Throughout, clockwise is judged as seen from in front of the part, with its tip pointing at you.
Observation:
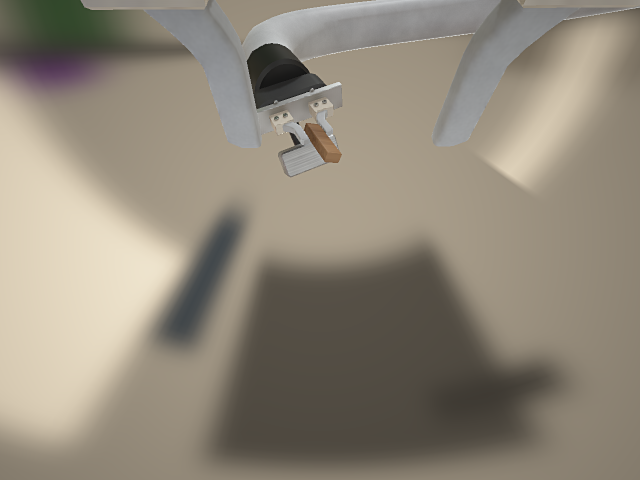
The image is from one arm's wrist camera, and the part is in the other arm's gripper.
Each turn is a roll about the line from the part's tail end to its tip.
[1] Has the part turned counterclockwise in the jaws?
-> no

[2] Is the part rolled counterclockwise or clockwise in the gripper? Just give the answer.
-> clockwise
